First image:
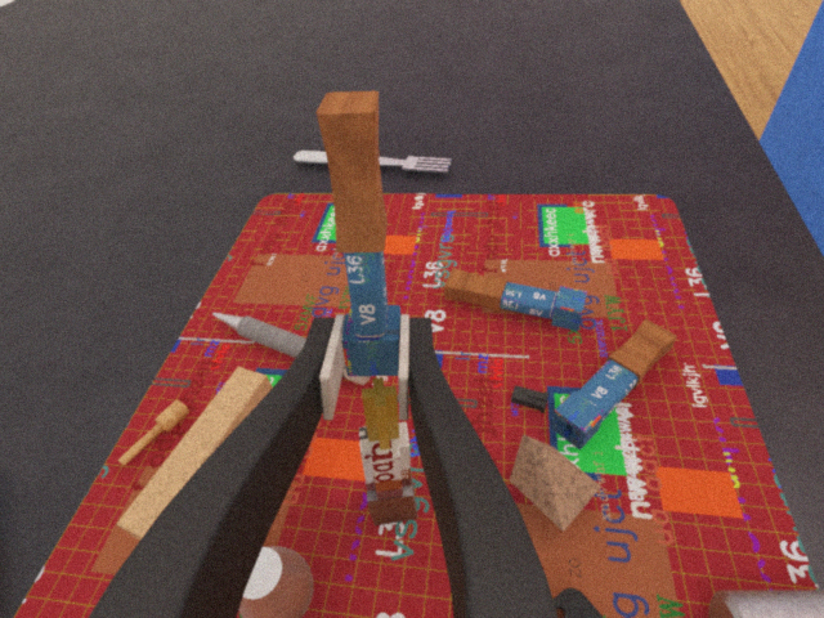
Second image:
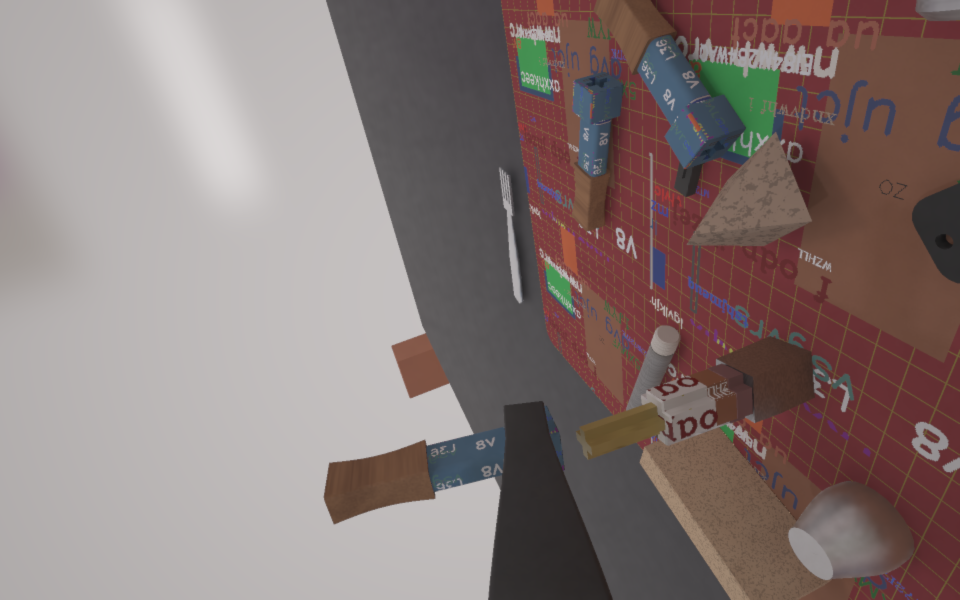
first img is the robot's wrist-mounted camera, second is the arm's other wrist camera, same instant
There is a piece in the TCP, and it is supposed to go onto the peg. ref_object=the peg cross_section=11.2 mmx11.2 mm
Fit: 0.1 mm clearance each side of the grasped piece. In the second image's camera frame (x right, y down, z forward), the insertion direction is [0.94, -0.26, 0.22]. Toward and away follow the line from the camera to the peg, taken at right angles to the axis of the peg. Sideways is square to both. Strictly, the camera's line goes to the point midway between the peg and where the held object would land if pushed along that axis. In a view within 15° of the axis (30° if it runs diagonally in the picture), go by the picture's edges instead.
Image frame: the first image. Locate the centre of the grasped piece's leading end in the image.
x=375, y=358

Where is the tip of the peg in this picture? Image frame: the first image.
x=379, y=391

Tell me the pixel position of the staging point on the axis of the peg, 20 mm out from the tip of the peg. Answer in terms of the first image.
x=375, y=352

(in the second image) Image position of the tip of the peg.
x=583, y=443

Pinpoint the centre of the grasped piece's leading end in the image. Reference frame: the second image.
x=555, y=437

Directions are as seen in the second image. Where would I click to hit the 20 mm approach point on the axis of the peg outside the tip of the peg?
x=529, y=462

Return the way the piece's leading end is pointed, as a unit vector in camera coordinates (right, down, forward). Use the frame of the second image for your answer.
[0.97, -0.22, 0.07]

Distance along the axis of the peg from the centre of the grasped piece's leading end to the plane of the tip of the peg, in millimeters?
7 mm

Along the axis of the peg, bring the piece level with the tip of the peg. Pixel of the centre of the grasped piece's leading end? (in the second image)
x=572, y=431

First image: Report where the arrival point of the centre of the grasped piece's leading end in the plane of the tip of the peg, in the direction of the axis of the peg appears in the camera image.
x=377, y=370

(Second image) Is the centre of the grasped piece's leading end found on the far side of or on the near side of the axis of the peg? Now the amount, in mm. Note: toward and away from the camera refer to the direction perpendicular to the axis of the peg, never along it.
7 mm to the far side

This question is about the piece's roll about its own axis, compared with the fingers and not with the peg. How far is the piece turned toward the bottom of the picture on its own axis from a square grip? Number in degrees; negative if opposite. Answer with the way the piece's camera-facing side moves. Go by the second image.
0

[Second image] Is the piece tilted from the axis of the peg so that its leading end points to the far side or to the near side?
Near side

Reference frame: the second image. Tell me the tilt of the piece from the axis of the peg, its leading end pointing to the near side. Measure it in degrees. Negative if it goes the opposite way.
7

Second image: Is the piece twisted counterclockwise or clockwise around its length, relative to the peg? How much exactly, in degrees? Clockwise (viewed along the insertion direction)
7° clockwise

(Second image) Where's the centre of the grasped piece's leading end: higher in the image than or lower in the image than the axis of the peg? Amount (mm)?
5 mm higher

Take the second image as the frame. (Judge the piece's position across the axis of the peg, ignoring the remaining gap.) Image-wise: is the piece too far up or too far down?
Too far up

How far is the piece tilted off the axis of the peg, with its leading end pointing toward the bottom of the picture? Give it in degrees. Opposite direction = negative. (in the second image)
5

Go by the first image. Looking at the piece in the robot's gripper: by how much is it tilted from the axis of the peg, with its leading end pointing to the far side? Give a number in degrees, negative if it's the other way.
-9

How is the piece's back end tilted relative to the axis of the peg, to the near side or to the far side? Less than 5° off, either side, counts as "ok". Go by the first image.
Far side

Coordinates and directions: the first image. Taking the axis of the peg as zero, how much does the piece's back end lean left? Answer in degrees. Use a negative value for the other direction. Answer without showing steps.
0
